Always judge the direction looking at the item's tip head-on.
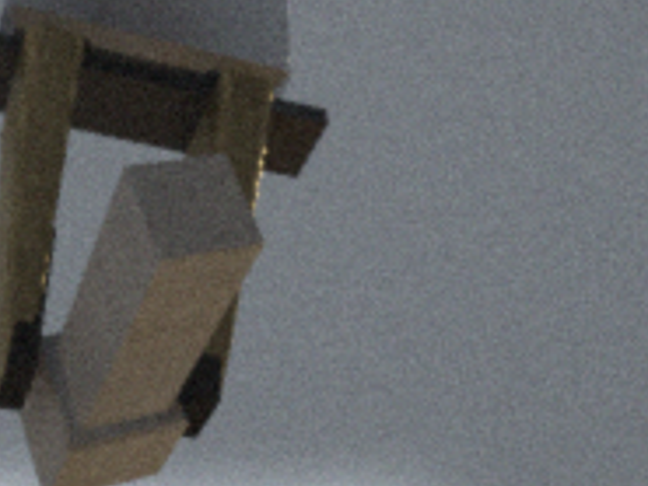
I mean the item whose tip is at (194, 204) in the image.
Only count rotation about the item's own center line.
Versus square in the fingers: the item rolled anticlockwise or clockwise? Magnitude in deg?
23° anticlockwise
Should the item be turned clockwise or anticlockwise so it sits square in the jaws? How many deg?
23° clockwise
